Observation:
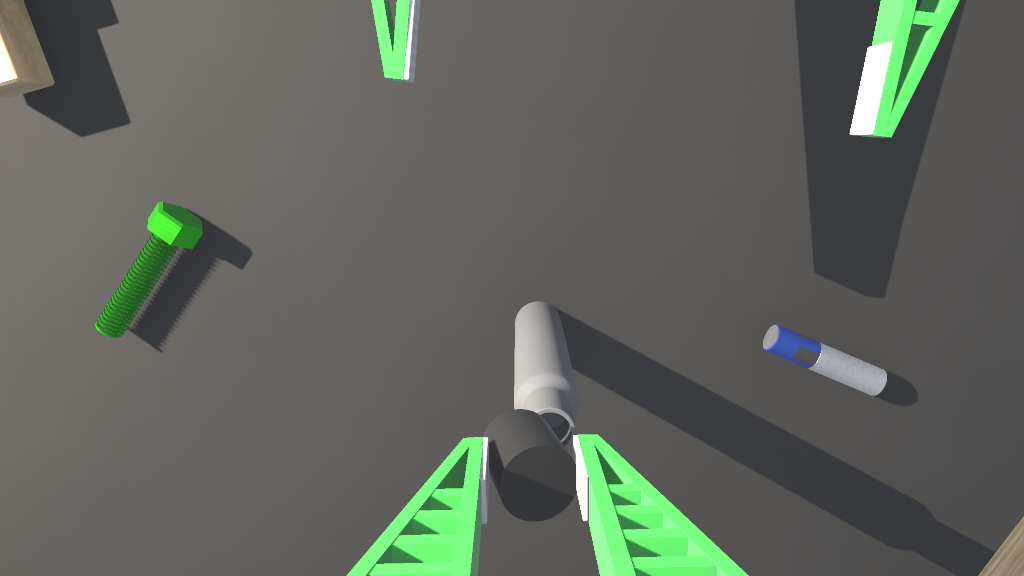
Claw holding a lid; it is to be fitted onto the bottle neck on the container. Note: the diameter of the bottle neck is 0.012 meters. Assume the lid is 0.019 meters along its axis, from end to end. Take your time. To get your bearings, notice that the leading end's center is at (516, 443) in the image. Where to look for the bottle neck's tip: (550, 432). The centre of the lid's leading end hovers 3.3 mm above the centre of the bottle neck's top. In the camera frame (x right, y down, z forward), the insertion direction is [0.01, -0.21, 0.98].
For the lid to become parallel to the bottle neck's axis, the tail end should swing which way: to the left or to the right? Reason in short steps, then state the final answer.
Leading end at (516, 443)
10 mm back along its center line: (527, 462)
If it were straight, that would be at (516, 462)
The difference has a component of 11.2 px to the right
At about 4.69 px/mm, that's 11.2 / 4.69 = 2.4 mm
Its tail end leans asin(2.4 / 10) = 14° that way, so its leading end points to the left
=> left
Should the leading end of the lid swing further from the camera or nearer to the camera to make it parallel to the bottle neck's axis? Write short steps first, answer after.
Leading end at (516, 443)
10 mm back along its center line: (527, 462)
If it were straight, that would be at (516, 462)
The difference has a component of 1.2 px further from the camera
At about 4.35 px/mm, that's 1.2 / 4.35 = 0.3 mm
Its tail end leans asin(0.3 / 10) = 2° that way, so its leading end points nearer to the camera
=> further
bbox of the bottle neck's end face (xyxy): [524, 408, 576, 456]
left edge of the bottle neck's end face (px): (524, 433)
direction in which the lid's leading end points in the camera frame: [-0.23, -0.21, 0.95]
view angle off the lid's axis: 28°
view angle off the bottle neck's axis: 24°
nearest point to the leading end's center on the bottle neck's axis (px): (550, 438)
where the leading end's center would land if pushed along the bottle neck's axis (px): (516, 436)
